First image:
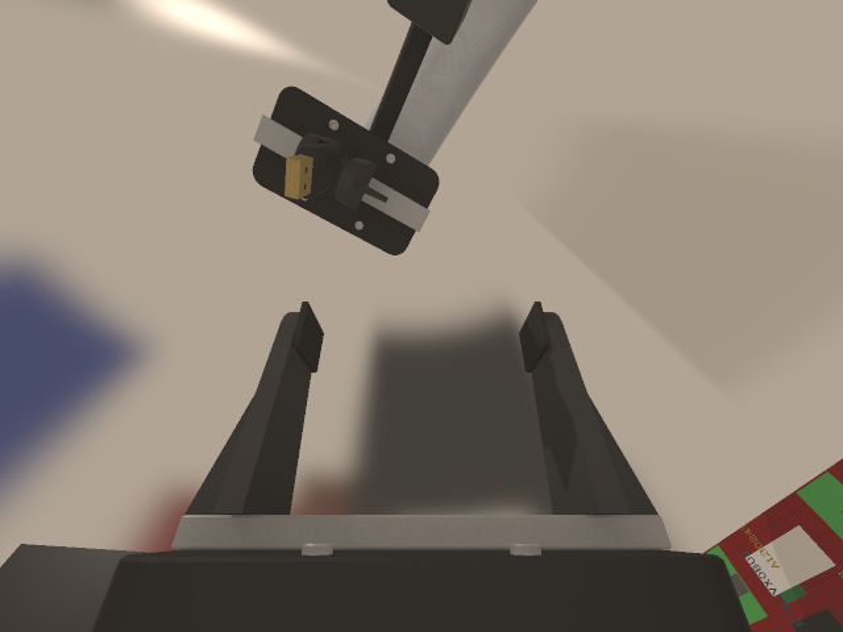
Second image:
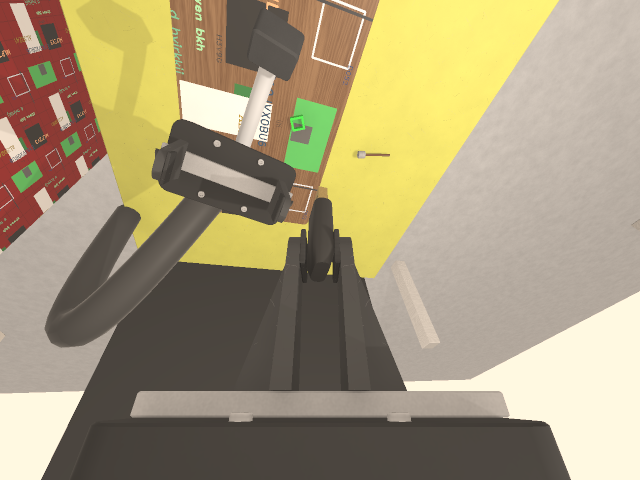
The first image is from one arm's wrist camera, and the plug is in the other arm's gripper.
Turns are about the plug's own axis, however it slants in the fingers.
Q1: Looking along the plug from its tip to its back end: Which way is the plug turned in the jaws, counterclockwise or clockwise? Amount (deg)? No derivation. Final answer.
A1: 14° counterclockwise
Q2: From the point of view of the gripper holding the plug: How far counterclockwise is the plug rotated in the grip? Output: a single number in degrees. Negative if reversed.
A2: -14
